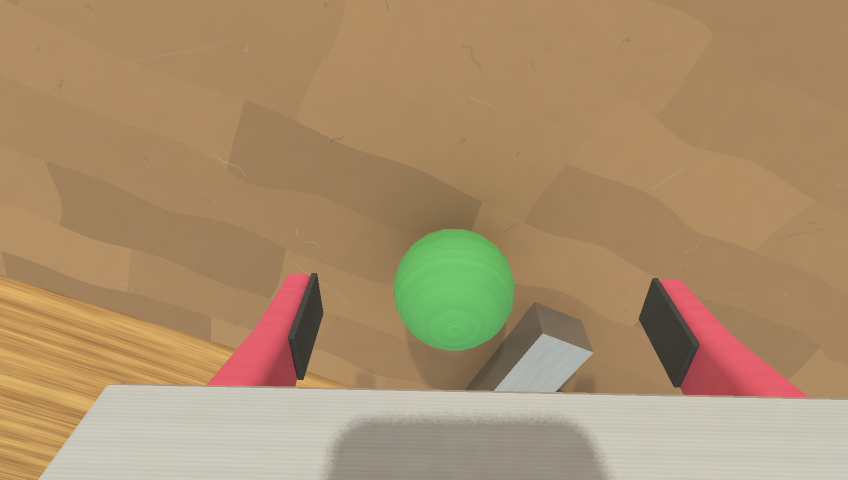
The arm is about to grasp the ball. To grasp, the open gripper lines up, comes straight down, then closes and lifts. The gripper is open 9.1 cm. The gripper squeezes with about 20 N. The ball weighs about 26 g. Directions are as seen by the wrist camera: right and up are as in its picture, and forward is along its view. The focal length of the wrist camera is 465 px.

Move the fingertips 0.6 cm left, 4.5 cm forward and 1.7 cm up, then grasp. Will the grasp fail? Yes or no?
No

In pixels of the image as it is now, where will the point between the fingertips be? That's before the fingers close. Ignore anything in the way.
[450, 237]

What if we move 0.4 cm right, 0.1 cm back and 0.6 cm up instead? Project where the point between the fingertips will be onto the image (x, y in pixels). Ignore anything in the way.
[496, 274]

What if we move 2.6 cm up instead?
[481, 201]
